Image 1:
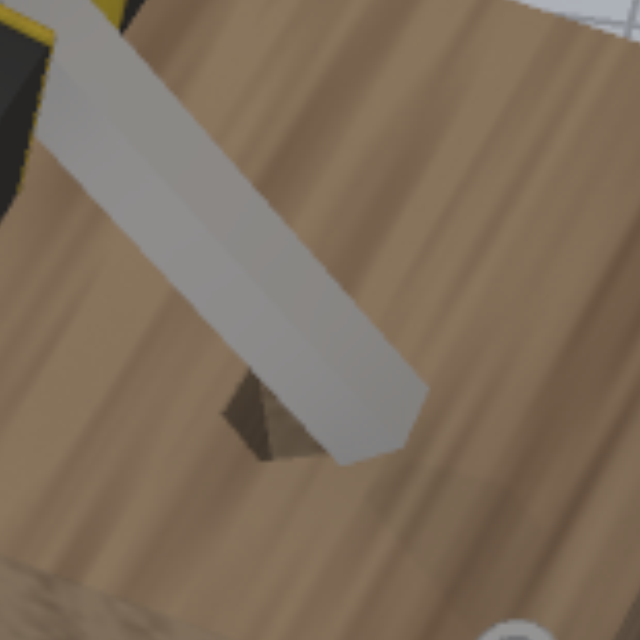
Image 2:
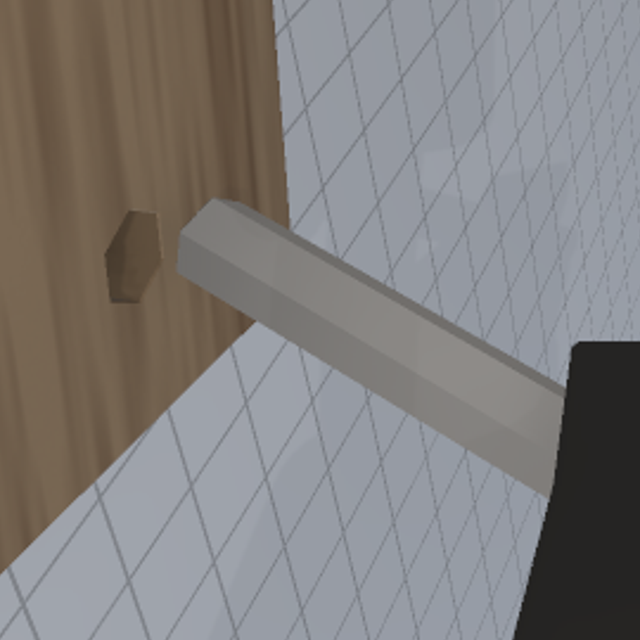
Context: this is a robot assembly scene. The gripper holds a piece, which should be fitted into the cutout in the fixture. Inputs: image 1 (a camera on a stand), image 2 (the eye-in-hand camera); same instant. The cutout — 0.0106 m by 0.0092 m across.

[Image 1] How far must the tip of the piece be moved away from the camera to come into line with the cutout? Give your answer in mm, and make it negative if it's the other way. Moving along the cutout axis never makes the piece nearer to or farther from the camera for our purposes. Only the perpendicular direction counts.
4.3
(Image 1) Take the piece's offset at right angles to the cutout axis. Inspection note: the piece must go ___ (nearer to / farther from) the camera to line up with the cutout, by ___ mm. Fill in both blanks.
Farther from, 4.3 mm
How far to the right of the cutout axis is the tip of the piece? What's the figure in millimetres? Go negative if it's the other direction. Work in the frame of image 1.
5.5
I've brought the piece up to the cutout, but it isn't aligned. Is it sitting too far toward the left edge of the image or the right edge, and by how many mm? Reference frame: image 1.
The right edge, 5.5 mm
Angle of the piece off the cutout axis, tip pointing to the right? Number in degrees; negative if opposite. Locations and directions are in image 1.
19.2
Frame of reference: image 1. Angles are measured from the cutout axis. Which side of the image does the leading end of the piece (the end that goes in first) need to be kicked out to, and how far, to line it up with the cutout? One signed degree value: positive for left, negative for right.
19.2°
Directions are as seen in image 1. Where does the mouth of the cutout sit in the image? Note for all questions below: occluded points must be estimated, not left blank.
[293, 404]
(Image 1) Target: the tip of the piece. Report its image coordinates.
[370, 410]
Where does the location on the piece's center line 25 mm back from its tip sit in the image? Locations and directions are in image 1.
[229, 253]
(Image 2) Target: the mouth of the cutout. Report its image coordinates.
[135, 256]
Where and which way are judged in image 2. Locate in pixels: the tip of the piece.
[205, 234]
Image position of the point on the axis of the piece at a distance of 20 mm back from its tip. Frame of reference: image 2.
[346, 317]
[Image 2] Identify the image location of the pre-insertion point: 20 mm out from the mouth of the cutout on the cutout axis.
[309, 281]
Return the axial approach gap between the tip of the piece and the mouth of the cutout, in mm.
3.9 mm
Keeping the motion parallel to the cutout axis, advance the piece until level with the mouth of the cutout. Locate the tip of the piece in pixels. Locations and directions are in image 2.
[173, 230]
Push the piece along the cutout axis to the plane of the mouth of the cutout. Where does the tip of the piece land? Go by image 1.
[374, 439]
